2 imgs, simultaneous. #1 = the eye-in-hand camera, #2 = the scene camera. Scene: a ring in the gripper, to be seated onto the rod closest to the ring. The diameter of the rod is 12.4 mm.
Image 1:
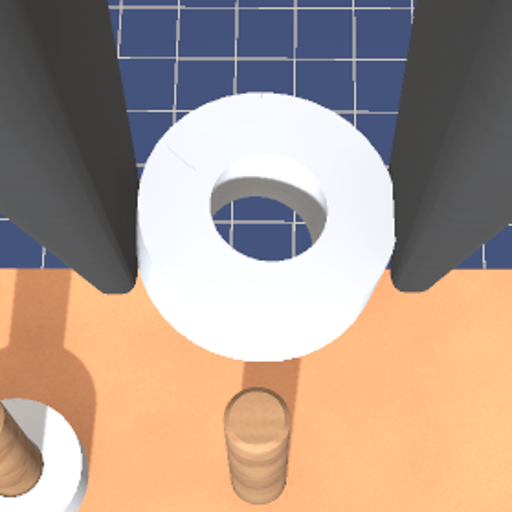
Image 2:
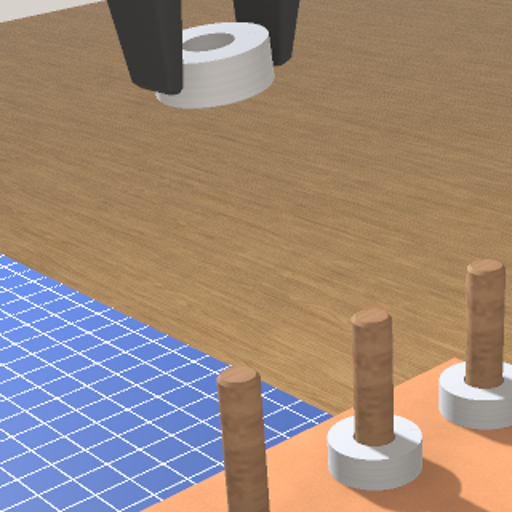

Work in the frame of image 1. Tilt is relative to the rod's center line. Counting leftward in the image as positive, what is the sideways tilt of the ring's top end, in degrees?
-7°
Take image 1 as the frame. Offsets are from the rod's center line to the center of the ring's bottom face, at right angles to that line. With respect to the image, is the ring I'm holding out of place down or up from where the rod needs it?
up
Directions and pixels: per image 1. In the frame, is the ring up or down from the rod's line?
It's up from the line in the frame.
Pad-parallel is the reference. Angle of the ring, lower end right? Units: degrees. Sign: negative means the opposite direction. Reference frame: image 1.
-7
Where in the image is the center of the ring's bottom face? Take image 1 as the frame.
(257, 246)
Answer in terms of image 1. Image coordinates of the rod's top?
(256, 418)
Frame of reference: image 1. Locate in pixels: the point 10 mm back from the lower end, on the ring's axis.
(267, 211)
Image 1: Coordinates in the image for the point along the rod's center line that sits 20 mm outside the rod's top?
(256, 388)
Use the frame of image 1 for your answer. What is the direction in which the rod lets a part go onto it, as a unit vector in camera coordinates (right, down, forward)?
[0.03, 0.35, 0.94]
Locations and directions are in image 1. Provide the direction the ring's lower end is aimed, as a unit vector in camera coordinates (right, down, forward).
[-0.09, 0.37, 0.92]
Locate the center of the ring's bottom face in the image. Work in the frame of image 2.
(215, 86)
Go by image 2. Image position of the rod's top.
(238, 374)
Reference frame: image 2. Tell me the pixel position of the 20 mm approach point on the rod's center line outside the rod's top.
(233, 309)
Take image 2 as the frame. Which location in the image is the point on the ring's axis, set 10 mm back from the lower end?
(209, 47)
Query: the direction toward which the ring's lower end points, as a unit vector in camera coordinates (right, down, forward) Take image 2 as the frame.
[0.15, 0.84, 0.53]
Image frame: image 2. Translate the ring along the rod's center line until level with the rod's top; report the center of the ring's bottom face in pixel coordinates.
(238, 375)
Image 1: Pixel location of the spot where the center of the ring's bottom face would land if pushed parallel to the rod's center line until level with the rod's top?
(260, 414)
